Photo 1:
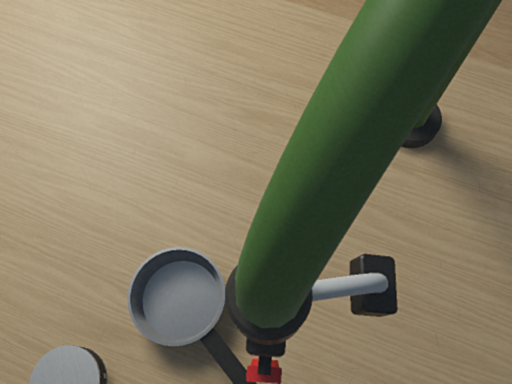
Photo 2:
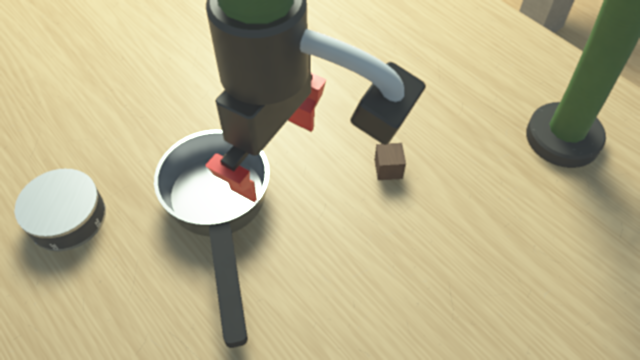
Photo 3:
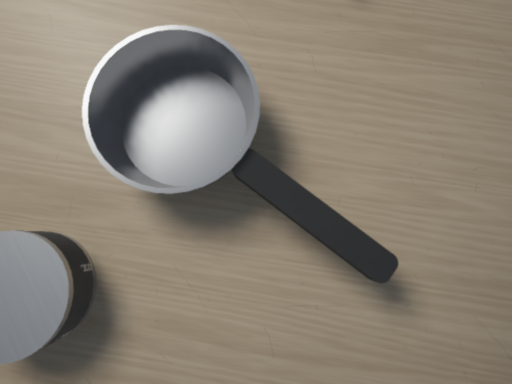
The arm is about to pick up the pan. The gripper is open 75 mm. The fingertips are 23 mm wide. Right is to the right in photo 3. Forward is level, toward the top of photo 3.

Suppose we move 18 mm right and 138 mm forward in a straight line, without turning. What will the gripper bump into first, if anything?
Nothing
